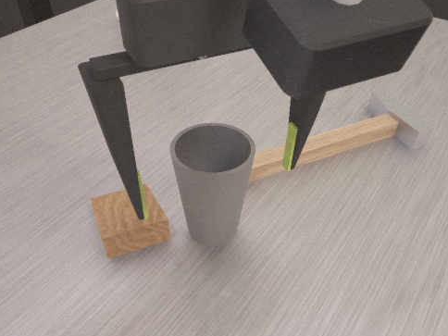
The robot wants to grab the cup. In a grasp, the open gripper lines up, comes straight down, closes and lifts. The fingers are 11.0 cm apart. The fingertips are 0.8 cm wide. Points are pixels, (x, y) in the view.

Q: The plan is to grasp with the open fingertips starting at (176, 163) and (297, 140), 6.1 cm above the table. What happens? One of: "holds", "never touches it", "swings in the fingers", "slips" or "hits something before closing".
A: hits something before closing
